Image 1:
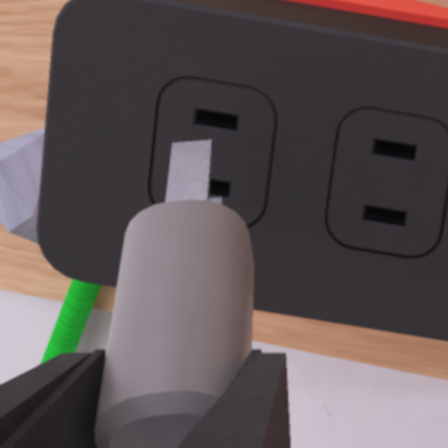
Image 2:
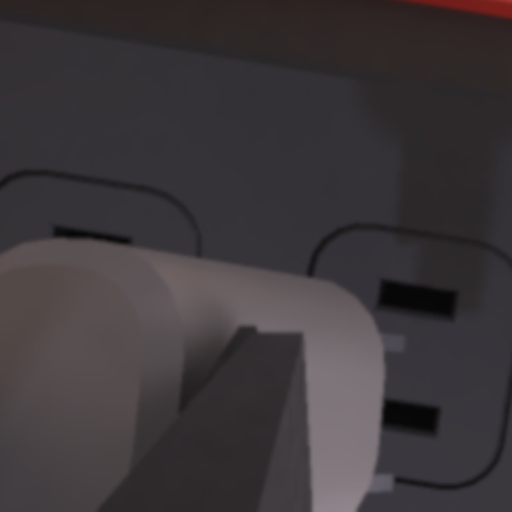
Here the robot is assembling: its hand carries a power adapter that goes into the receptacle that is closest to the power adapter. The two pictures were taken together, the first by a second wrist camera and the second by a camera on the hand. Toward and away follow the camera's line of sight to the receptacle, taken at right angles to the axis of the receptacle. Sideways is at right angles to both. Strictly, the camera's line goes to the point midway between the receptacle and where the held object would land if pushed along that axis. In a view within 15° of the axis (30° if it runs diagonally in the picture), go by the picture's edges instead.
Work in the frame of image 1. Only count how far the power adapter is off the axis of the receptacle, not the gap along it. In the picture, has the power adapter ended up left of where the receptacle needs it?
No
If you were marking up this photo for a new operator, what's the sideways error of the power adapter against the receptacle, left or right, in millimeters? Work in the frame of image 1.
Right, 1.3 mm
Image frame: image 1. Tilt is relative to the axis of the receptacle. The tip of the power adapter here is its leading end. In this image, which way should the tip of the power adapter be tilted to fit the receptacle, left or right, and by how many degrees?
Right, 11 degrees
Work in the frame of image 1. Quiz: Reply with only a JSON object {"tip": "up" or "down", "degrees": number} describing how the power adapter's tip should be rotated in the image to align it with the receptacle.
{"tip": "down", "degrees": 25}
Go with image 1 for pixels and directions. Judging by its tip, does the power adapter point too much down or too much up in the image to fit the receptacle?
up
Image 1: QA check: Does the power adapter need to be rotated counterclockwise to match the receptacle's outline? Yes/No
No
